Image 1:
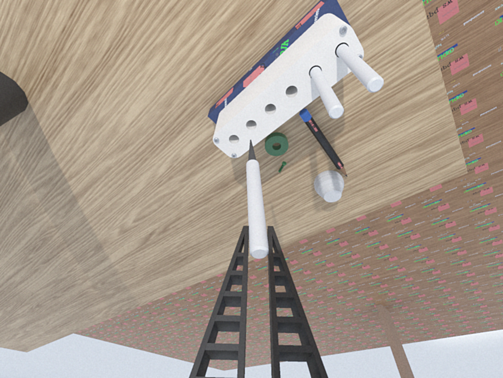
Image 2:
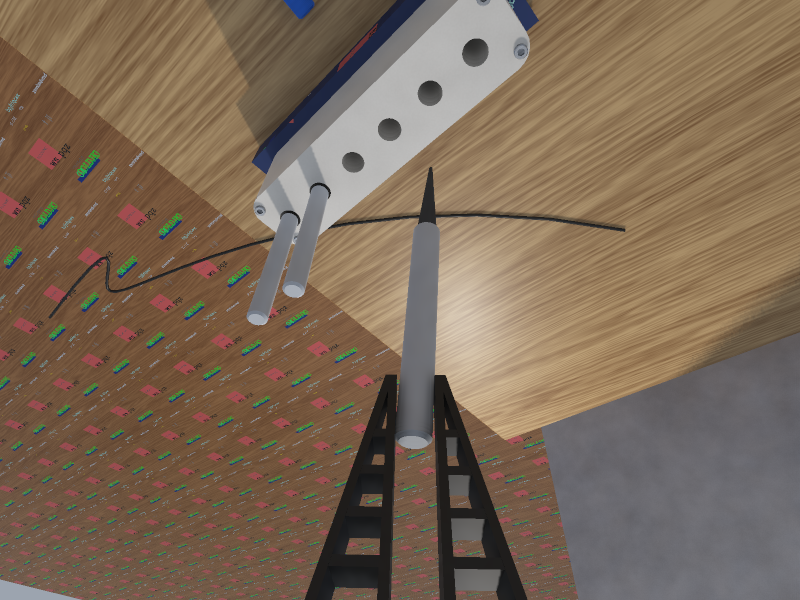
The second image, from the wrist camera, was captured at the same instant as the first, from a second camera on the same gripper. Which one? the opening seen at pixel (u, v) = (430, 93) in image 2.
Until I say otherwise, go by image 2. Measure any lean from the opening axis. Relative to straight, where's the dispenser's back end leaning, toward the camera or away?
It's leaning away from the camera.
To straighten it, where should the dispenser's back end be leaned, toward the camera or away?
It should be leaned toward the camera.
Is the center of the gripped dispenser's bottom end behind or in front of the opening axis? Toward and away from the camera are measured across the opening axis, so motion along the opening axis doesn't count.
behind
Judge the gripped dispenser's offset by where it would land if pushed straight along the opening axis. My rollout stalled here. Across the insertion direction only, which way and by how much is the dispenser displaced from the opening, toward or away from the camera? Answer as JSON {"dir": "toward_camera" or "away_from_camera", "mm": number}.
{"dir": "away_from_camera", "mm": 11.0}
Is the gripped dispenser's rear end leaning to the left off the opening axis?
yes
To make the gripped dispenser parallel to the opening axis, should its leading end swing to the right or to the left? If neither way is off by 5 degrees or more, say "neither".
neither
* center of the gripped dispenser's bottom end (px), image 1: [250, 140]
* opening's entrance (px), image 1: [251, 125]
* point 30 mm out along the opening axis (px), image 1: [250, 141]
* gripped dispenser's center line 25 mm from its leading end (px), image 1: [251, 156]
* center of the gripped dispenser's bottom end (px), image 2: [430, 168]
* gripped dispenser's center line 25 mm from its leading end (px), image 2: [428, 209]
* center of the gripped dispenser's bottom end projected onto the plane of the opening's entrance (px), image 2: [428, 119]
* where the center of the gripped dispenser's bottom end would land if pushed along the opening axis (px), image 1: [251, 114]
